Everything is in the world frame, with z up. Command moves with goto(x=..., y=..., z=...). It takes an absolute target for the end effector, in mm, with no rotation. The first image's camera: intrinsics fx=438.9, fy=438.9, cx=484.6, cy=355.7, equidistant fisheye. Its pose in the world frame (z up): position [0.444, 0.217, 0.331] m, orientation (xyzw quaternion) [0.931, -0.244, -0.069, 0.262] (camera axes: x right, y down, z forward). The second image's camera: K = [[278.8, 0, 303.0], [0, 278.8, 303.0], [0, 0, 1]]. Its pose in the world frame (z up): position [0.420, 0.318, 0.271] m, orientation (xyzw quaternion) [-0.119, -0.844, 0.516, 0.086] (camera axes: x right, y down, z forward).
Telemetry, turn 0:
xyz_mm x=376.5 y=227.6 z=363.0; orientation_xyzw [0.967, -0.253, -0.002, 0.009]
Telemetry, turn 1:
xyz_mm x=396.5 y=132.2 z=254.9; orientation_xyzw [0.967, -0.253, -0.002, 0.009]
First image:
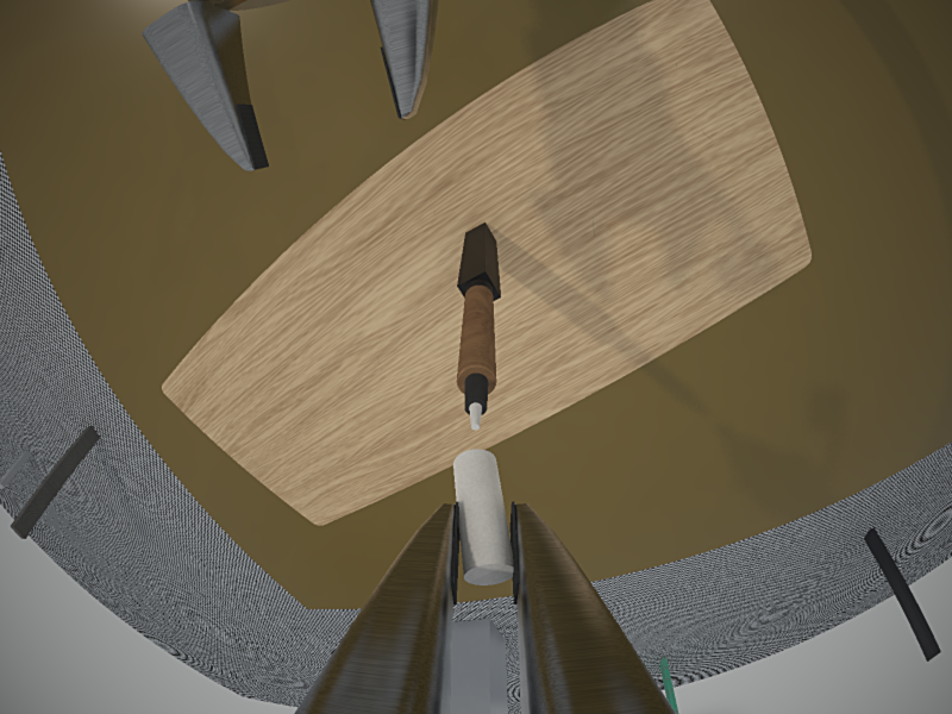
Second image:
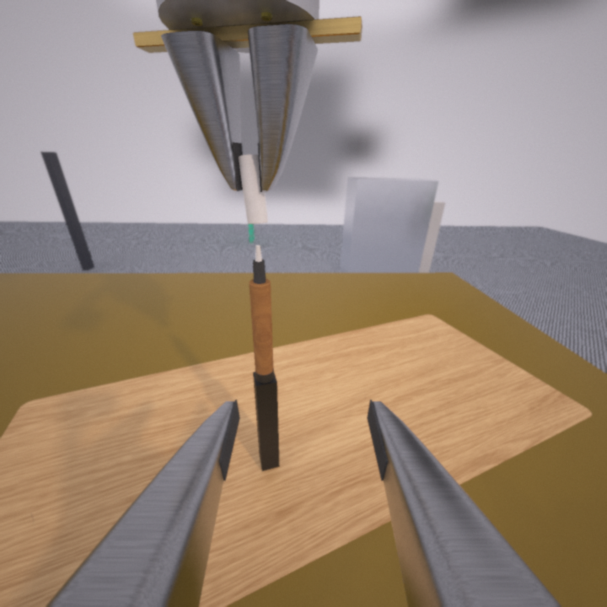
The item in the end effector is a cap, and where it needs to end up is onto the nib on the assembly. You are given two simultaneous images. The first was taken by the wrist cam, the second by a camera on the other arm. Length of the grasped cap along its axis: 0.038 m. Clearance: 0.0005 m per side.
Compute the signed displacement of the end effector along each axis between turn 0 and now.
x=20.0 y=-95.4 z=-108.1
